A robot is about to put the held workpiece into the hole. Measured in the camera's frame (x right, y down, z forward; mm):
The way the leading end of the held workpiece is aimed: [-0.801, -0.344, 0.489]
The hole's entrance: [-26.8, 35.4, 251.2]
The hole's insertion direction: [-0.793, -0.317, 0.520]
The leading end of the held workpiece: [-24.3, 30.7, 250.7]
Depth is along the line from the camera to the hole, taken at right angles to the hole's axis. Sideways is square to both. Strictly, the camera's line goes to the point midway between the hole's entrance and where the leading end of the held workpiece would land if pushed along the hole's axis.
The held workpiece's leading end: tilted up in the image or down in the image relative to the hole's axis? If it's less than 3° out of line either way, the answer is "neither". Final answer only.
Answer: neither

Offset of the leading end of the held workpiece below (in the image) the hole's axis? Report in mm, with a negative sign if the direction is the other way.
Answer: -5

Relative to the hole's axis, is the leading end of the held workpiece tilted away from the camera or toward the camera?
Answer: toward
